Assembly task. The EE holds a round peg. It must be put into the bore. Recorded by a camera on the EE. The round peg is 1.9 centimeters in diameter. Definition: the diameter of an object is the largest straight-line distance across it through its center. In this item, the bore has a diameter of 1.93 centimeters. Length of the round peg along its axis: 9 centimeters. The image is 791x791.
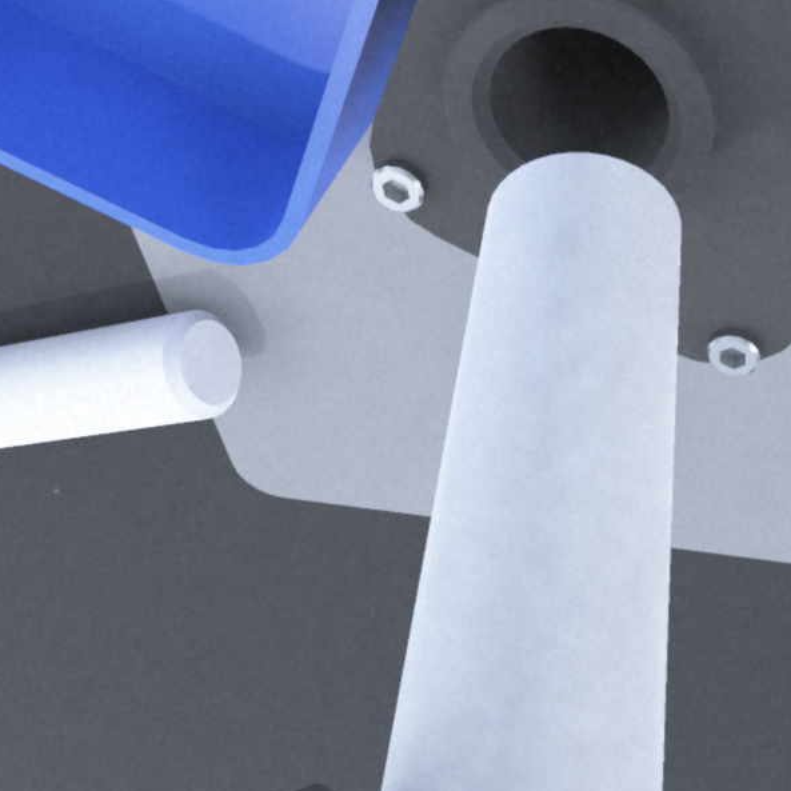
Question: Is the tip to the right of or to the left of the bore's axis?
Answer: right
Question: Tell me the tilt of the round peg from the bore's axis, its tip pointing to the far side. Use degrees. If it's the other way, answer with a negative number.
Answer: -2
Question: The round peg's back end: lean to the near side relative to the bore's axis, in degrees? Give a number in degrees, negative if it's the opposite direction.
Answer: -2
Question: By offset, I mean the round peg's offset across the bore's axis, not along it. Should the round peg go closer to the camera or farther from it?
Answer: Closer
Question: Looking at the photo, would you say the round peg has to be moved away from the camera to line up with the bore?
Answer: No
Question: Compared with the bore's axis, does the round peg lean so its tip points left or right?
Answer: left
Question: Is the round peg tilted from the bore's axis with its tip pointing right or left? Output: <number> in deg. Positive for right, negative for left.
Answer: -11
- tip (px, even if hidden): (585, 213)
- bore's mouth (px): (574, 118)
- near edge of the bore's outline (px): (605, 43)
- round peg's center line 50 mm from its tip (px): (534, 685)
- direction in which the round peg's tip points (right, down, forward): [0.07, -0.74, 0.67]
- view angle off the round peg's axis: 43 degrees
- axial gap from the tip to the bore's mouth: 9.9 mm
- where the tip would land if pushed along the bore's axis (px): (608, 156)
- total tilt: 11 degrees
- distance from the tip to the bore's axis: 5.5 mm
